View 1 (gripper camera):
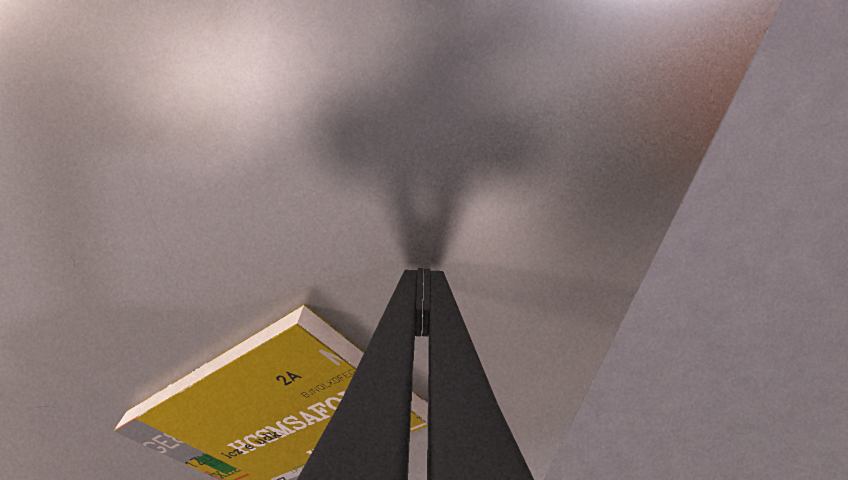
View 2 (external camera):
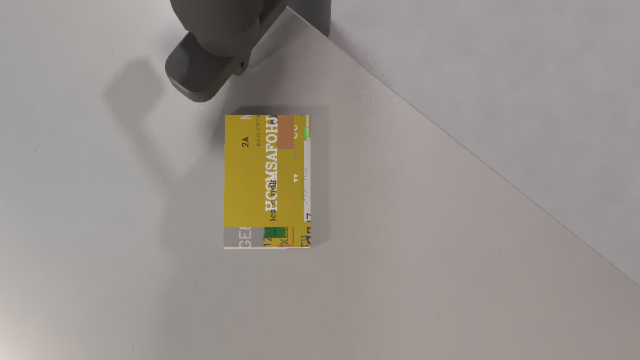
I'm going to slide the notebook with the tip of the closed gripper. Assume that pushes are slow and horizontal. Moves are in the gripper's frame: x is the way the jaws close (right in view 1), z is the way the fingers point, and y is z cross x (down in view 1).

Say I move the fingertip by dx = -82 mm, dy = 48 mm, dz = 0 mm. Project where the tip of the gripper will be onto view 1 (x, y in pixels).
(231, 358)

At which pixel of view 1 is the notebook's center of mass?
(271, 417)

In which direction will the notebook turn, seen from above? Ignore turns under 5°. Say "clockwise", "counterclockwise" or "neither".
counterclockwise

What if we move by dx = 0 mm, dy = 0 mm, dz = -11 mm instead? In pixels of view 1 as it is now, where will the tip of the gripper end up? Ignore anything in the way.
(422, 302)

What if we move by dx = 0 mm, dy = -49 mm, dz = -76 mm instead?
(420, 385)

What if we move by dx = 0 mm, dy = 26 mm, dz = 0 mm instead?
(422, 330)
